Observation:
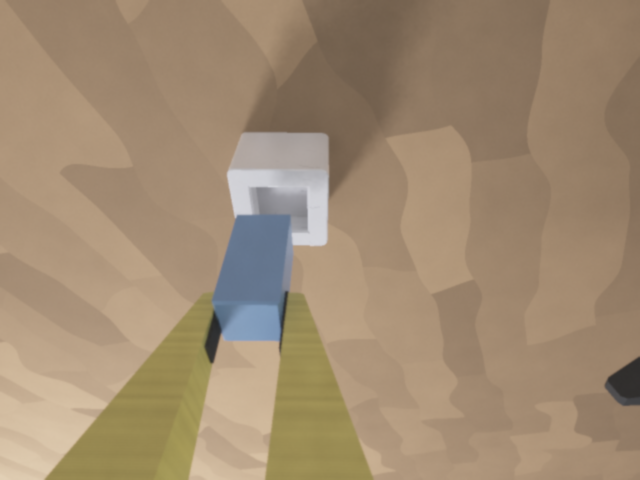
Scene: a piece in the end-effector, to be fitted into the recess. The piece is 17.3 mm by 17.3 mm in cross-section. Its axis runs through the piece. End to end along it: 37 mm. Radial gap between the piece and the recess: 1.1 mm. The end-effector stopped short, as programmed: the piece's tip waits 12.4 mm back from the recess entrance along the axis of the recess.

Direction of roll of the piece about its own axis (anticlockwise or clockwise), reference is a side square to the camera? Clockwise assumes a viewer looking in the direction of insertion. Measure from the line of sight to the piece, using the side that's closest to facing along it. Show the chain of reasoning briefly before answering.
Across its tip, its midline runs from (243, 233) to (290, 233)
Square to the camera, that would run from (243, 229) to (289, 237)
So it's rolled about 14° anticlockwise
Answer: Anticlockwise
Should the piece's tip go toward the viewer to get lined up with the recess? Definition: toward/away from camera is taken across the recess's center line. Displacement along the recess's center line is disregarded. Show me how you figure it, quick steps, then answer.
Tip at (266, 233), recess at (280, 210)
Gap along the axis ≈ 12.4 mm
Pushed straight in, it lands at (270, 211)
Its miss has a component of 2.0 px away from the viewer
Scale that way ≈ 2.17 px/mm
Offset = 2.0 / 2.17 = 0.9 mm
Answer: Yes
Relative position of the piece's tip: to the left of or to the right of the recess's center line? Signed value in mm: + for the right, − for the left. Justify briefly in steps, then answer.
Tip at (266, 233), recess at (280, 210)
Gap along the axis ≈ 12.4 mm
Pushed straight in, it lands at (270, 211)
Its miss has a component of 9.7 px to the left
Scale that way ≈ 2.78 px/mm
Offset = 9.7 / 2.78 = 3.5 mm
Answer: -3.5
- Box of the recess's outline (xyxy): [250, 187, 308, 231]
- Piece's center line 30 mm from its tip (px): (253, 303)
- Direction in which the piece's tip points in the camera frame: [0.02, -0.67, 0.75]
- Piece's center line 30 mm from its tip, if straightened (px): (253, 303)
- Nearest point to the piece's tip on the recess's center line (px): (277, 233)
